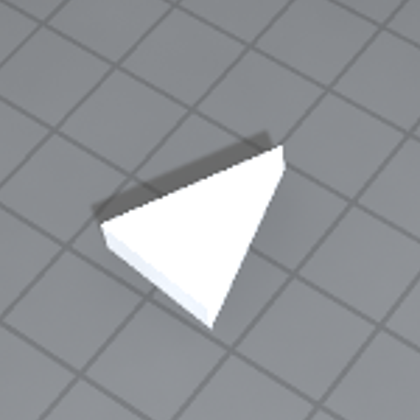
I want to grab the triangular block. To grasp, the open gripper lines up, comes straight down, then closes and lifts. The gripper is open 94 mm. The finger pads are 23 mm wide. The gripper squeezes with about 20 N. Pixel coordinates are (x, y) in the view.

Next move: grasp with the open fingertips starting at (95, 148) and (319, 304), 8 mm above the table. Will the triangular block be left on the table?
No.
